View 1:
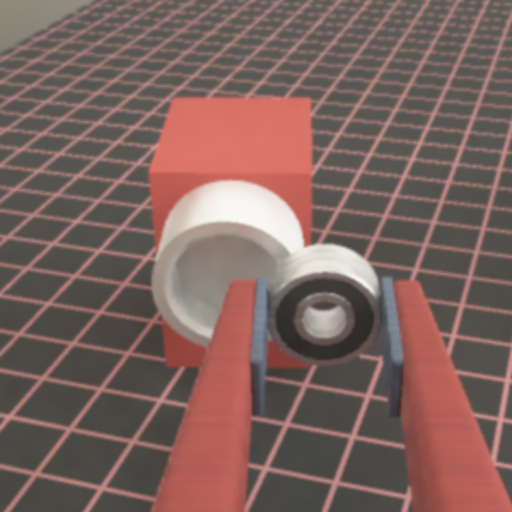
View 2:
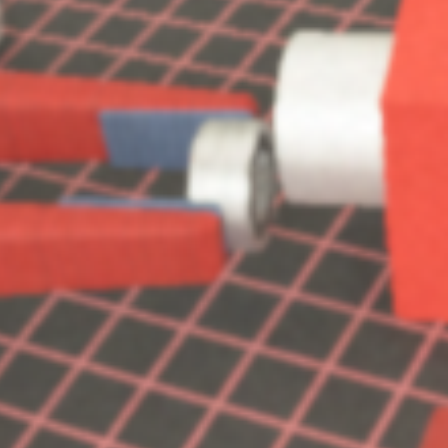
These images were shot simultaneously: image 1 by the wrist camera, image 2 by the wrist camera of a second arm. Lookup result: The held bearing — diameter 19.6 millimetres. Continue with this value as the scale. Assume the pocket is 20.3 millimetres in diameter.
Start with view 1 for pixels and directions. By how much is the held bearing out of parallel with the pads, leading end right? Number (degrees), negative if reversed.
0.0
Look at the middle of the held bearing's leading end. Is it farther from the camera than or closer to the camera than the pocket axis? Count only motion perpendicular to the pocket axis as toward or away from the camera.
Closer
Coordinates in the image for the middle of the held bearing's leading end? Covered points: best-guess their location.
(323, 293)
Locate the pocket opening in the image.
(227, 288)
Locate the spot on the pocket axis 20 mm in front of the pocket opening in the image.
(218, 352)
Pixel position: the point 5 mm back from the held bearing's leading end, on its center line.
(324, 308)
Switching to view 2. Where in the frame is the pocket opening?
(296, 117)
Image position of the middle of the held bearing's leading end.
(262, 186)
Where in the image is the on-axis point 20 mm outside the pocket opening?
(176, 115)
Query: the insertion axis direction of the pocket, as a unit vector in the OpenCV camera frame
[1.00, 0.06, -0.05]
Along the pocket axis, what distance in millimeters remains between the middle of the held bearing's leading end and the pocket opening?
2.0 mm
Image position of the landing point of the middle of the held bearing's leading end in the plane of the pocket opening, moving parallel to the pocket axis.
(274, 186)
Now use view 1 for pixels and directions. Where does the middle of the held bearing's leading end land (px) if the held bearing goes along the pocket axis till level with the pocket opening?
(323, 287)
